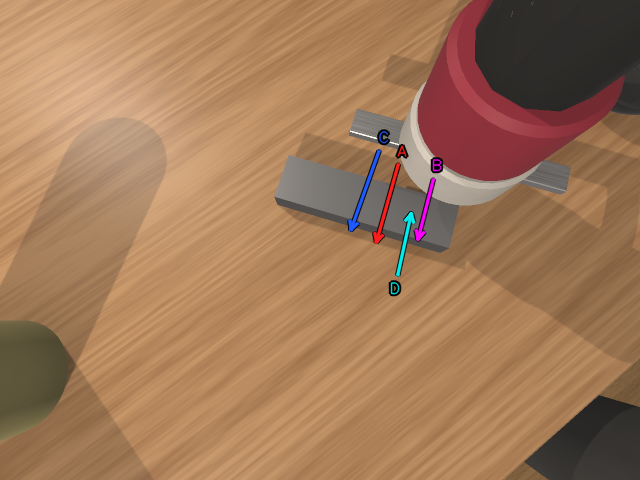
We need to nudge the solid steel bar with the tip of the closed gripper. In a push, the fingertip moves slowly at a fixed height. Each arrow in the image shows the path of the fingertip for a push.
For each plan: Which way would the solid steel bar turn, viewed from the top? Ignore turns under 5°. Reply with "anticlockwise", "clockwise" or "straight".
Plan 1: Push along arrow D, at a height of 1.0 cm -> anticlockwise
